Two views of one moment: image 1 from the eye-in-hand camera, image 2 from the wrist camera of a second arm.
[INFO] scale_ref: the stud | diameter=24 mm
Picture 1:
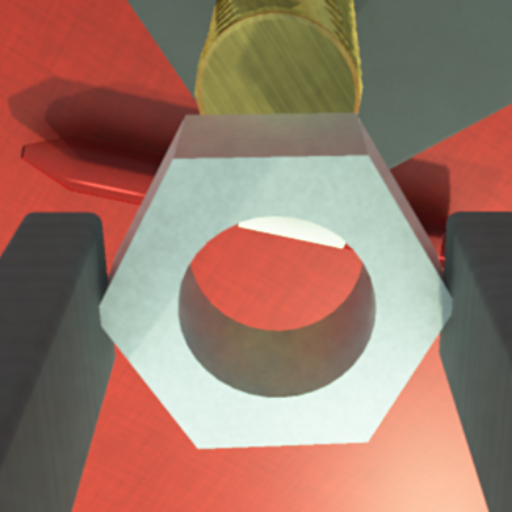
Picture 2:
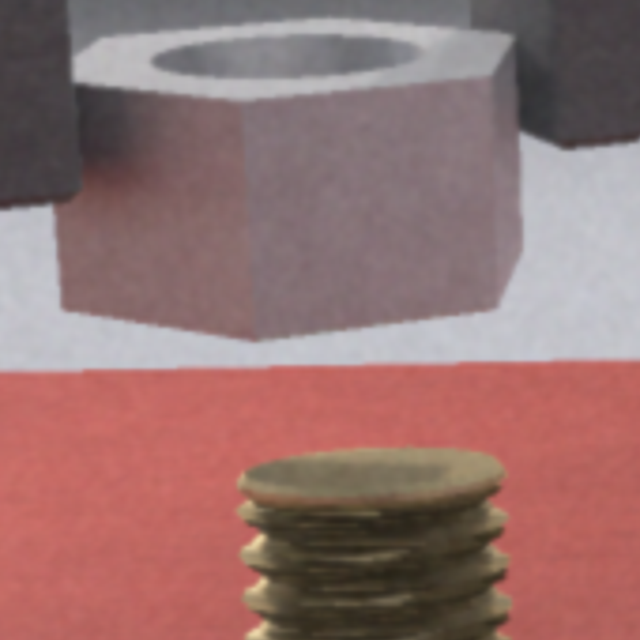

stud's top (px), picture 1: (278, 97)
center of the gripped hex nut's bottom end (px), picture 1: (276, 251)
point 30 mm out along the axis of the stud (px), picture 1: (271, 188)
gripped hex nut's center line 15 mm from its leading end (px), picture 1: (277, 293)
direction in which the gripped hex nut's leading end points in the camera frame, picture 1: [-0.09, -0.48, 0.87]
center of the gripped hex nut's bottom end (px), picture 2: (299, 281)
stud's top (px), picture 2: (370, 466)
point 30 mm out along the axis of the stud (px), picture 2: (351, 116)
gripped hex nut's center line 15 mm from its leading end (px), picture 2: (291, 116)
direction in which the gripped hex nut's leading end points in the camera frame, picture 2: [0.02, 0.94, 0.33]
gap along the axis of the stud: 14.8 mm
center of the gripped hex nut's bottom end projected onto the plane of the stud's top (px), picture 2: (309, 443)
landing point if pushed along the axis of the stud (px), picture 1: (279, 204)

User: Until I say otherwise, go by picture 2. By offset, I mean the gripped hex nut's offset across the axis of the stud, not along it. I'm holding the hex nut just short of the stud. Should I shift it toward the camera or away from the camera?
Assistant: I should shift it toward the camera.

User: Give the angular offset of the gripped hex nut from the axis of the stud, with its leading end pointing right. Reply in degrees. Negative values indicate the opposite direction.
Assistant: 0

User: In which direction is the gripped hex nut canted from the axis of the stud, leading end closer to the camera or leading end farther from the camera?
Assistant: farther

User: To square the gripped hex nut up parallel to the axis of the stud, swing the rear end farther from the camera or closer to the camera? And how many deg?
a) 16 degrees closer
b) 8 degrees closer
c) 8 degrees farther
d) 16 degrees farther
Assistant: c
